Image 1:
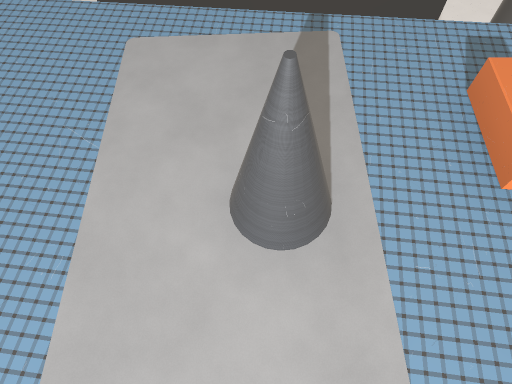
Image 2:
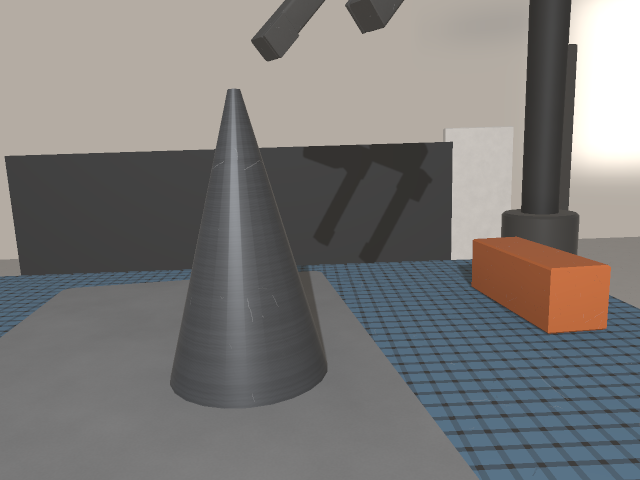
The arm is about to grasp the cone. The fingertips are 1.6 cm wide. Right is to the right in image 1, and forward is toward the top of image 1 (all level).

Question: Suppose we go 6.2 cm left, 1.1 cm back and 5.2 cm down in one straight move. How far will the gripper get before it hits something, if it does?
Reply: About 6.3 cm
